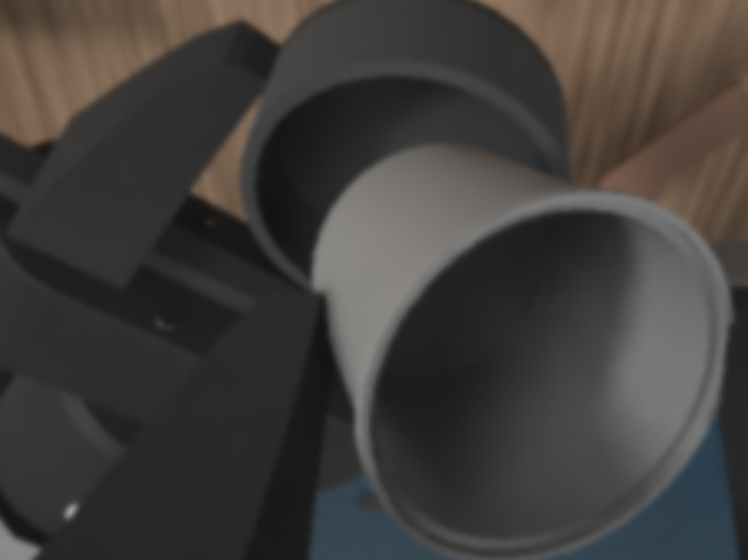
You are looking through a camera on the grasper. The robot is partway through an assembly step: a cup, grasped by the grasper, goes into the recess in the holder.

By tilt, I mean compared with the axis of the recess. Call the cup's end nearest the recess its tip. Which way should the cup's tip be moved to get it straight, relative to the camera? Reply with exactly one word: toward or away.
toward
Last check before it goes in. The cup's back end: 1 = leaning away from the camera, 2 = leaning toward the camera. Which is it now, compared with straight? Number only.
2
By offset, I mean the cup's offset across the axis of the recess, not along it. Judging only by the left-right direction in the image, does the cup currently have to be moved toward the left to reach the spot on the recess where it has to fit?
Yes
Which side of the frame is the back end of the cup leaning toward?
Right
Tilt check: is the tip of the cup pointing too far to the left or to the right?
left
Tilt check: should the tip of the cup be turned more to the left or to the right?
right
